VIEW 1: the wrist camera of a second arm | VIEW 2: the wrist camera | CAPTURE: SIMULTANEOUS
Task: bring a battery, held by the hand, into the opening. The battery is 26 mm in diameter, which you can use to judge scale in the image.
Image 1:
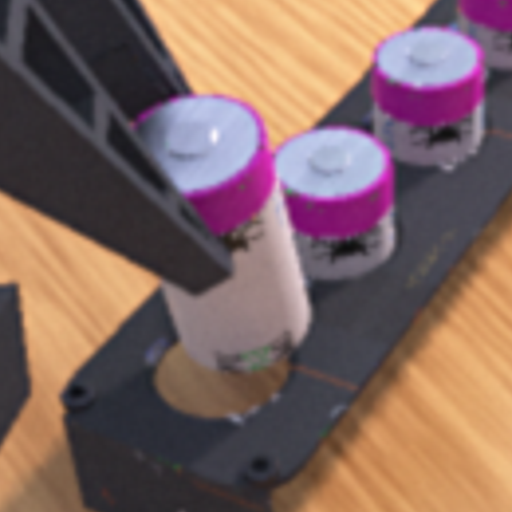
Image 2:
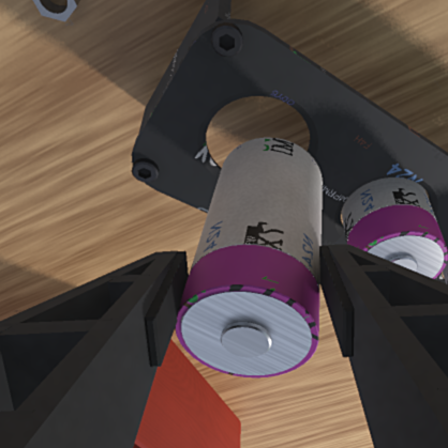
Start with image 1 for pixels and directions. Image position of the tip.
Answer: [244, 322]
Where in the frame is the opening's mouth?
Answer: [221, 364]
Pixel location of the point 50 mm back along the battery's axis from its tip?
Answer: [192, 142]
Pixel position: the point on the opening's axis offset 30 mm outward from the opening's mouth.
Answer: [205, 251]
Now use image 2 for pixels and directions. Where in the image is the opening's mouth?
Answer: [258, 145]
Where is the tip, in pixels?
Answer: [271, 182]
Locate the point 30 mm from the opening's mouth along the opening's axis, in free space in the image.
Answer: [260, 227]
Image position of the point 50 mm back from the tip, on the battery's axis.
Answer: [246, 337]
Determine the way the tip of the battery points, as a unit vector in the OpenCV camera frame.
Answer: [0.06, -0.66, 0.75]
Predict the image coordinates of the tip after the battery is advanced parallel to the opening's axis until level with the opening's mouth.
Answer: [270, 162]
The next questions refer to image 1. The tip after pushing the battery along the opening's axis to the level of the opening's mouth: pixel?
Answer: [248, 351]
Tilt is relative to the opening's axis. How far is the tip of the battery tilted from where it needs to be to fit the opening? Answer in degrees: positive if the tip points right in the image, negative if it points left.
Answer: +6°
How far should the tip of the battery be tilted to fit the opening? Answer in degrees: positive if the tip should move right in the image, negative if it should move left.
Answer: -6°
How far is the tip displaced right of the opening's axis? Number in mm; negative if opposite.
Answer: +5.7
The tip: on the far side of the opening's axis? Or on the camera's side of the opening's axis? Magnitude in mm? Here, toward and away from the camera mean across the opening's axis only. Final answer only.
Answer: far side, 2.6 mm
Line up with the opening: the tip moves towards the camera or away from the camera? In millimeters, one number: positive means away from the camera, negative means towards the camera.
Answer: -2.6
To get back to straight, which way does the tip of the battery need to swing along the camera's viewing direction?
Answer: Toward the camera
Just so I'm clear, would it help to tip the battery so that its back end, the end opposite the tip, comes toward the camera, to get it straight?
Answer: No
